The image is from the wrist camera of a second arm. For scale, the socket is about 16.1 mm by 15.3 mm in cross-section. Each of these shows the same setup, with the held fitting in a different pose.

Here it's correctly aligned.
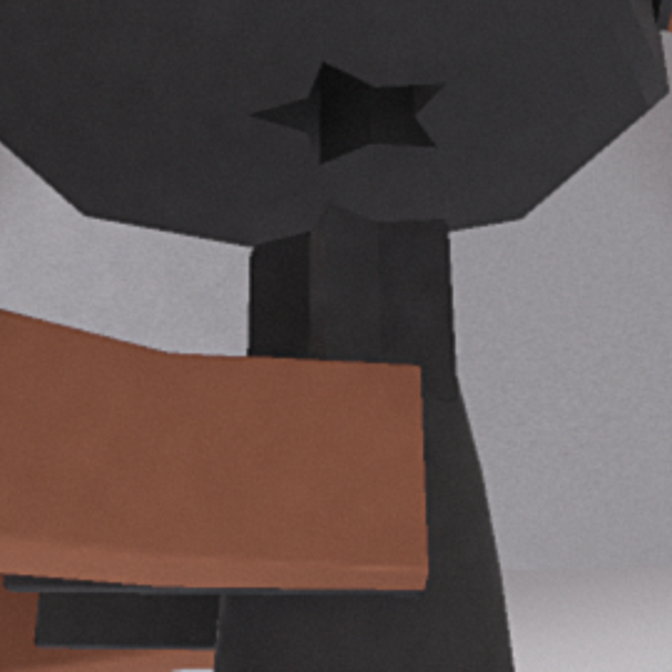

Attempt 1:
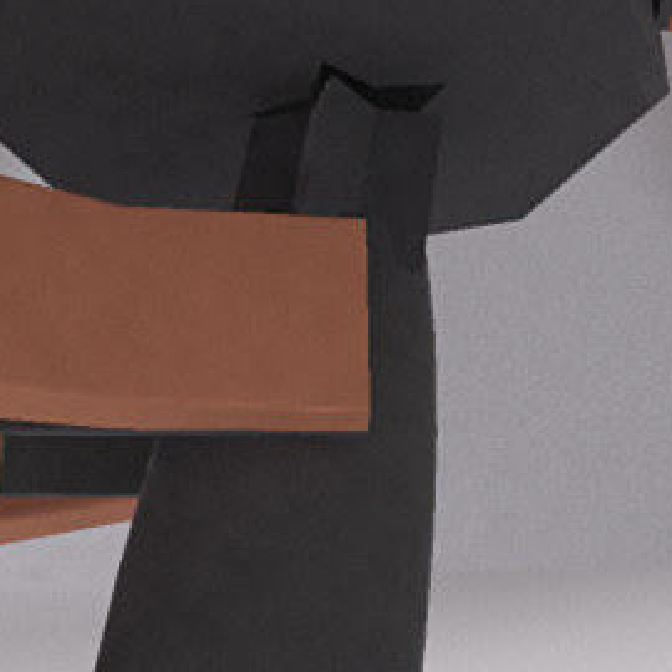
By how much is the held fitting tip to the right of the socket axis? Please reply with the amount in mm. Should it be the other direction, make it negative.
0

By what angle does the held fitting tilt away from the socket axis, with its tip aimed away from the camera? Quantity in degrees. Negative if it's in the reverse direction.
6.7

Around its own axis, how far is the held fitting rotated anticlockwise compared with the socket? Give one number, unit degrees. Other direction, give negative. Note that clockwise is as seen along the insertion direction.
-2.7

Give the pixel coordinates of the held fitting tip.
(354, 135)

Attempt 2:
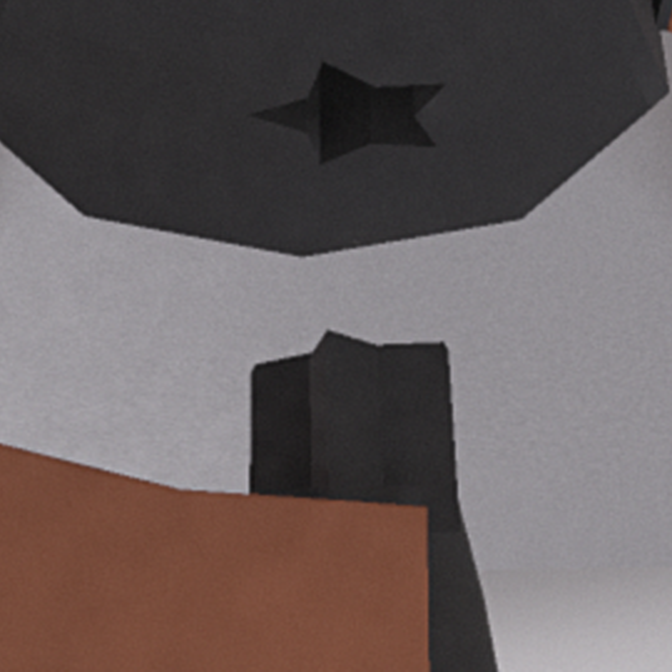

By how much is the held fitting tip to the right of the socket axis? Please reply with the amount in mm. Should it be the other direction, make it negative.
0

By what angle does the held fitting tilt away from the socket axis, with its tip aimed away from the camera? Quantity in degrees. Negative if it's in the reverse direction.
-2.9

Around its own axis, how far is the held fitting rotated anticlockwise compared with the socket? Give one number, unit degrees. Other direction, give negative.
0.0

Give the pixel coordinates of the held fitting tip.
(356, 362)

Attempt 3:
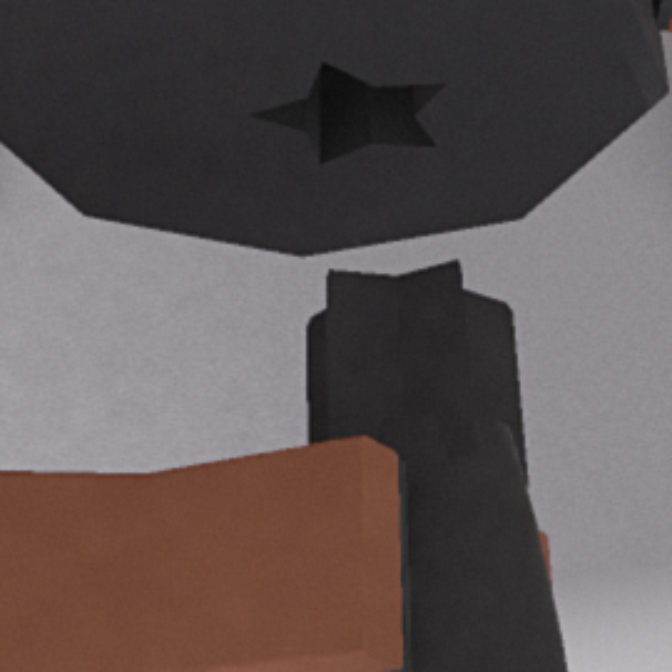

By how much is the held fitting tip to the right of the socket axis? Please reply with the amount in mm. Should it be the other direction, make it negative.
3

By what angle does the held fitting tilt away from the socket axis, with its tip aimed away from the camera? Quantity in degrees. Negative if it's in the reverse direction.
-1.8

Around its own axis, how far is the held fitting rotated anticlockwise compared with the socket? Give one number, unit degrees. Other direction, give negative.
28.0

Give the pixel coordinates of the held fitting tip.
(404, 297)

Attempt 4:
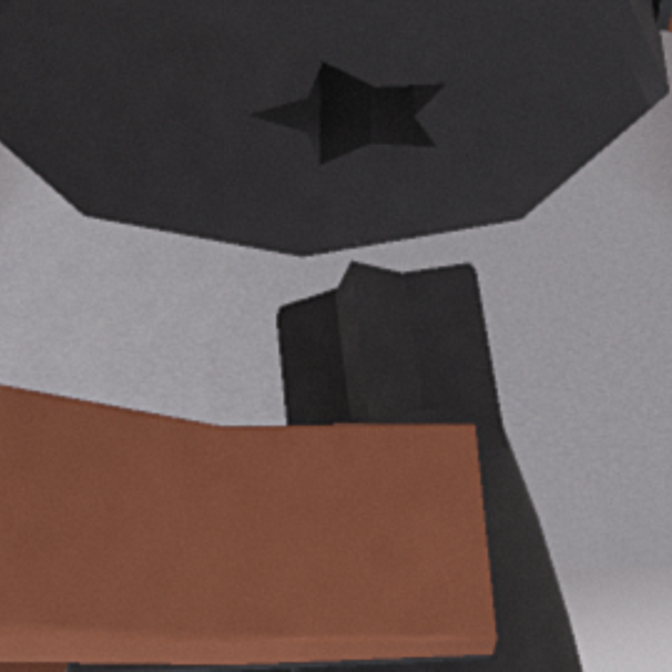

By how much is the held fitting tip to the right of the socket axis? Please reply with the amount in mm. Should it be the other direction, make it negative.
2

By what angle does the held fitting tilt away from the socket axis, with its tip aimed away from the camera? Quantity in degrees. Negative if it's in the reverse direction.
-3.0

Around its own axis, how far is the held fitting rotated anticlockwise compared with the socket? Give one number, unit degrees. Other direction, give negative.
2.1

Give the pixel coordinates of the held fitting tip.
(383, 294)

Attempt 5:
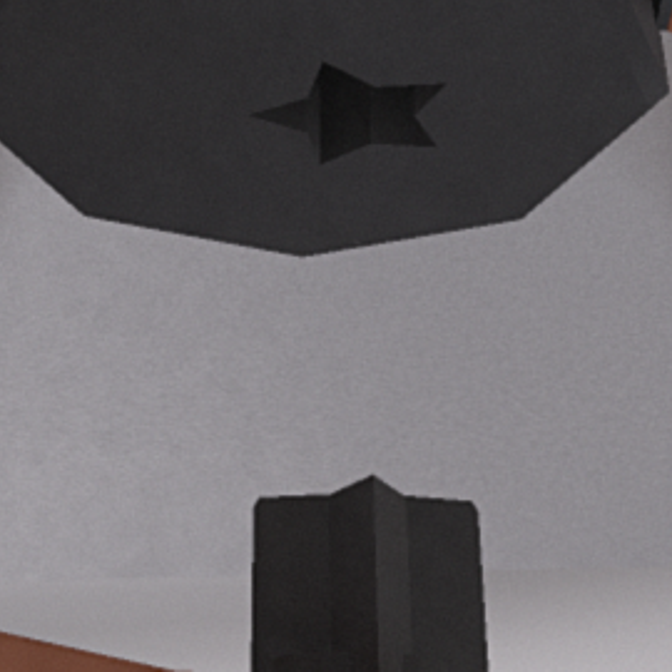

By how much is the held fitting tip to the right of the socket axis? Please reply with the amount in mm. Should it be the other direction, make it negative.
0

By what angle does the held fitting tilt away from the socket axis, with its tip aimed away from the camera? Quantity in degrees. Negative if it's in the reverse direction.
-0.2

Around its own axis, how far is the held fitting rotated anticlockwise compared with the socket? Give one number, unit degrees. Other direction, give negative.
-21.2

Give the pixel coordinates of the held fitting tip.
(362, 509)

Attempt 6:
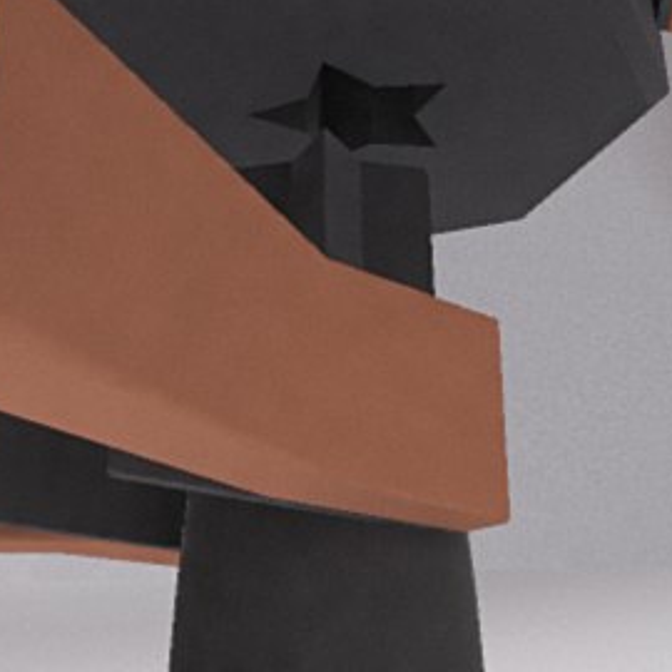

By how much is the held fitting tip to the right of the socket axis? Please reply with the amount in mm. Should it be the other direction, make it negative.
-2

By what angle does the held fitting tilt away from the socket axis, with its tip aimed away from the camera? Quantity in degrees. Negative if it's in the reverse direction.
5.9

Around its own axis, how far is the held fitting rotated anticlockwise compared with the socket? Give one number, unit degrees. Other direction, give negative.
-16.5

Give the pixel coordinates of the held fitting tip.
(326, 186)

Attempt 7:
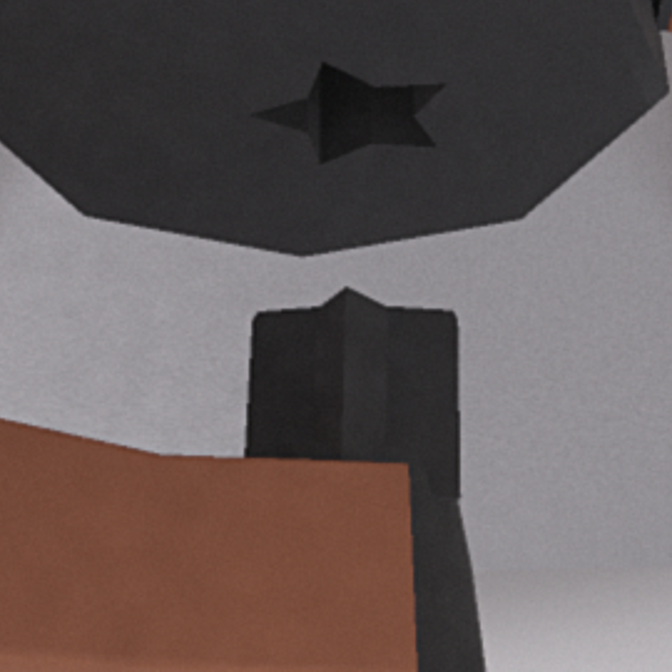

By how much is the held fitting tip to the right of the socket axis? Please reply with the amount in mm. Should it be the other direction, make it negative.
0

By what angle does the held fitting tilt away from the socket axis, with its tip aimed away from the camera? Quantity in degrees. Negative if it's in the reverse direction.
-4.5

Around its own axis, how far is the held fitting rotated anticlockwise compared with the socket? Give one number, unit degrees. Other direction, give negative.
-10.2

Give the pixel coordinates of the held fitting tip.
(357, 321)
